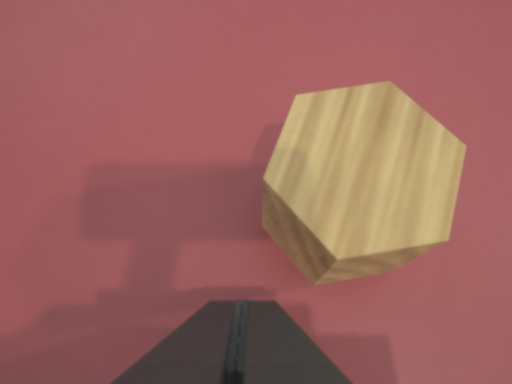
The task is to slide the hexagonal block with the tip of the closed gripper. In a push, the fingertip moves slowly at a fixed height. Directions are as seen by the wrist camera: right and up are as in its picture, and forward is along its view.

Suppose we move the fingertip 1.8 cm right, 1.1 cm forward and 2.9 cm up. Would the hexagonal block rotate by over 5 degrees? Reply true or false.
true
